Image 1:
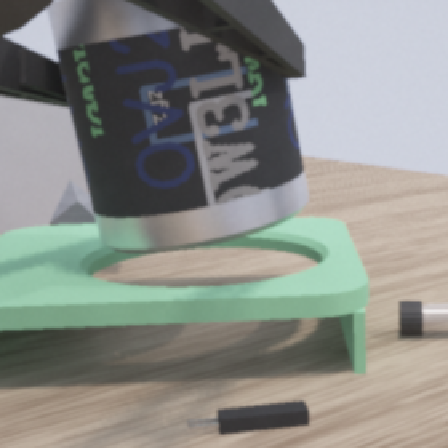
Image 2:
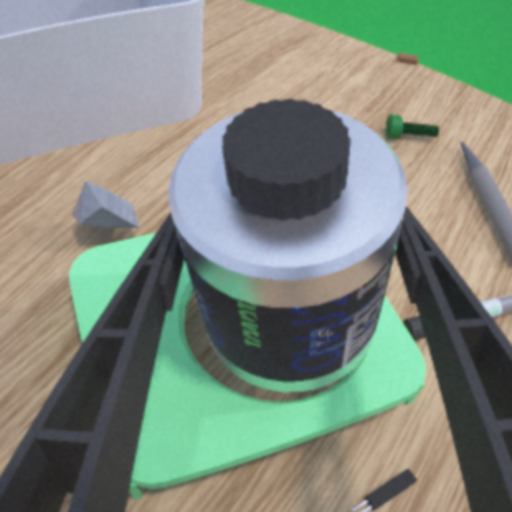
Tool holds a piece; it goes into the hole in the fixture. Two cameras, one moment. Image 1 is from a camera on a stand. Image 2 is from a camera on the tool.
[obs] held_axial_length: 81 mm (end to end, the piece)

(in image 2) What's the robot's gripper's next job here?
Tilt the piece's top 7° right and 6° to the far side, pivoting on its lower end. Move the piece 5.2 mm left and 6.2 mm to the far side. Then push it straight in.

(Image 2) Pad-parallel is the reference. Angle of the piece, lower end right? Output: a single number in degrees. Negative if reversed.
0
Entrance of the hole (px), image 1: (206, 254)
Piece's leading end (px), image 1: (207, 222)
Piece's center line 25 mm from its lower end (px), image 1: (189, 138)
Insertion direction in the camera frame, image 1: [0.02, 0.99, 0.16]
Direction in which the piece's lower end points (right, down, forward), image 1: [0.17, 0.96, 0.20]
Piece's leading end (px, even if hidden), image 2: (291, 314)
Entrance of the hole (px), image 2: (276, 315)
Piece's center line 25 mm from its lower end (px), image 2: (290, 274)
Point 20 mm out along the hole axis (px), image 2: (281, 282)
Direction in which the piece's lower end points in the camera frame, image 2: [0.02, 0.62, 0.78]
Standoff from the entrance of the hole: 11.2 mm
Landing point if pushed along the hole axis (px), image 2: (287, 331)
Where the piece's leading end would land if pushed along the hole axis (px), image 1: (208, 261)
